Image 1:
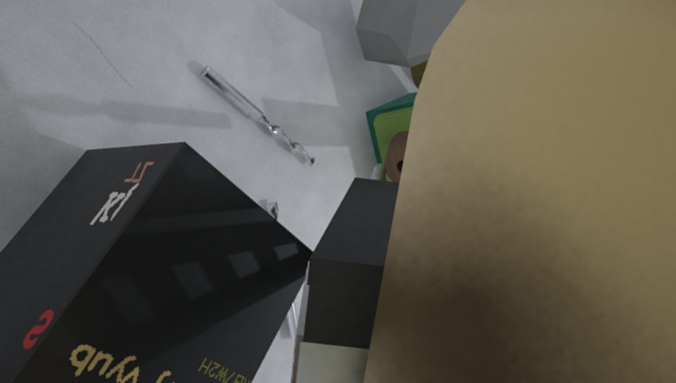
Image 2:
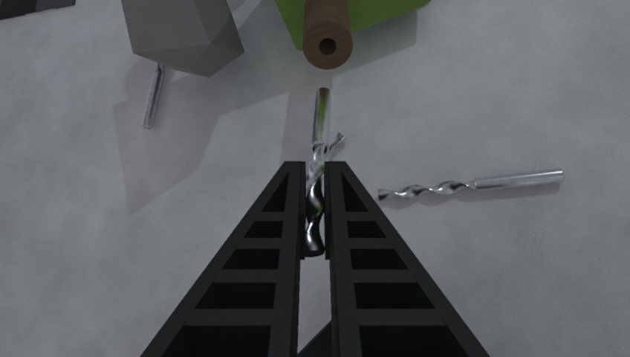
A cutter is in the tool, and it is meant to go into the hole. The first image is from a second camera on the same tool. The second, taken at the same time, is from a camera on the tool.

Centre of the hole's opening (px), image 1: (403, 166)
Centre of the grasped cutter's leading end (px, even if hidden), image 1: (380, 169)
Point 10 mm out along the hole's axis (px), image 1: (403, 172)
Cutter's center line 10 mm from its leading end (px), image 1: (379, 174)
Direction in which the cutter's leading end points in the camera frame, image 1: [0.15, -0.29, 0.94]
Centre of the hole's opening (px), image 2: (327, 46)
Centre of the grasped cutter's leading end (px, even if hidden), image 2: (323, 93)
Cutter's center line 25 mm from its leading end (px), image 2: (321, 131)
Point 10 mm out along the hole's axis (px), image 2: (328, 58)
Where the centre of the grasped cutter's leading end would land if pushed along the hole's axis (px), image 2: (323, 72)
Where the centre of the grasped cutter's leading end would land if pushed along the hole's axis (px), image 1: (382, 159)
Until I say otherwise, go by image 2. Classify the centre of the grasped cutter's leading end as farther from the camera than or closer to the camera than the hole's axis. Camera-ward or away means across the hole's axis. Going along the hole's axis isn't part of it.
Farther
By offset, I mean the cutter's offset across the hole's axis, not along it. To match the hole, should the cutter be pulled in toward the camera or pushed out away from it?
Pulled in
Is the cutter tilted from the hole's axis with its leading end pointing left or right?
Right
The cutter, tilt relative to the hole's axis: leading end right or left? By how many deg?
3° right
